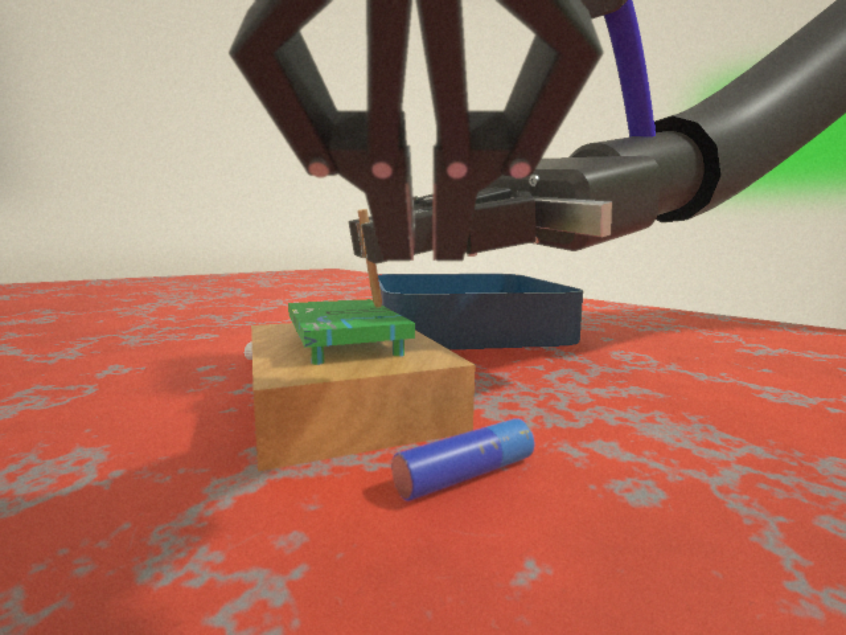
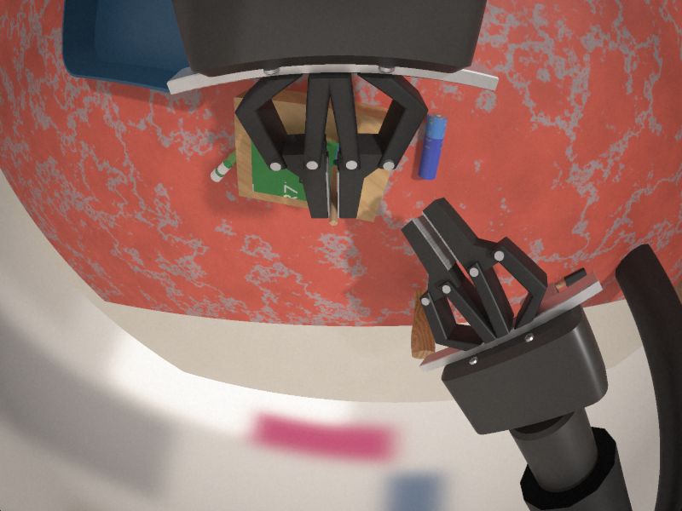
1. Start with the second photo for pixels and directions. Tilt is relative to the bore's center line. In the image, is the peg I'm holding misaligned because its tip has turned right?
No
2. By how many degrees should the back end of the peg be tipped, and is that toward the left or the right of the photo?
9.3°, toward the left.
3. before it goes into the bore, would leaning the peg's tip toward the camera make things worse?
yes
